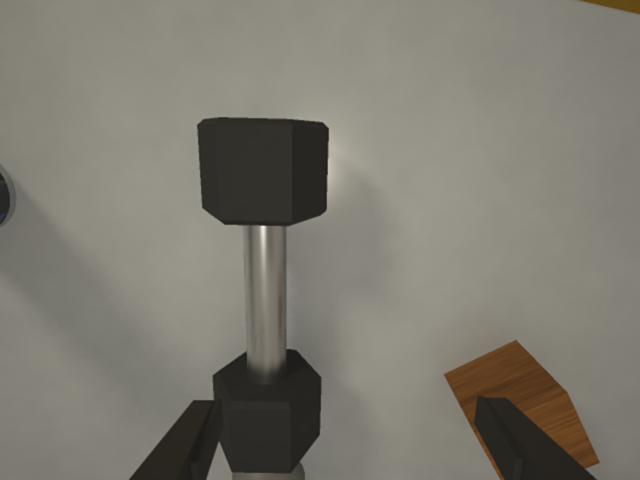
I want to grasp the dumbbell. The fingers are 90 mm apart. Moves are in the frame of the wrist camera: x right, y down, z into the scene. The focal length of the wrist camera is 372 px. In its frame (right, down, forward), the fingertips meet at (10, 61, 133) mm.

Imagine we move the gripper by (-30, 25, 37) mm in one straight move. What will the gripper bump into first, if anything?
Nothing

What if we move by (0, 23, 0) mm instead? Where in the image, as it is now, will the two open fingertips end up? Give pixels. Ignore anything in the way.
(223, 475) and (475, 473)

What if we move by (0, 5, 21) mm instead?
(236, 401) and (453, 399)

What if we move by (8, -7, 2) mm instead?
(246, 390) and (493, 387)

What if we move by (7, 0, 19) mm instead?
(251, 390) and (471, 388)

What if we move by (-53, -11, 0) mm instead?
(75, 381) and (327, 379)

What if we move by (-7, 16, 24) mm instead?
(220, 423) and (433, 421)

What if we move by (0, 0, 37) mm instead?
(244, 374) and (441, 372)

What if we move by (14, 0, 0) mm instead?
(262, 411) and (514, 409)
